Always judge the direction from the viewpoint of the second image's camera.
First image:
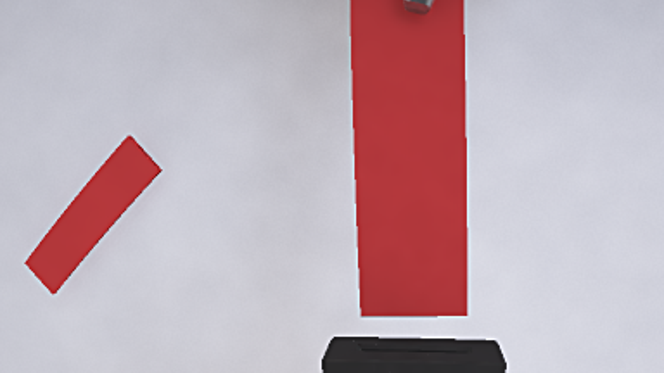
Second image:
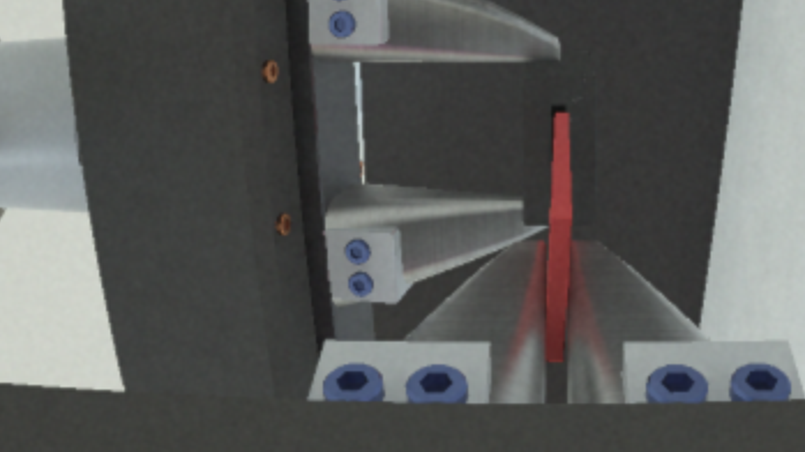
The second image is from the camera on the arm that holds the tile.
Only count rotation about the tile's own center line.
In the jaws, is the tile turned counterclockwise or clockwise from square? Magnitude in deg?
clockwise, 3°
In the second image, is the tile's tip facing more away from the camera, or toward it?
away
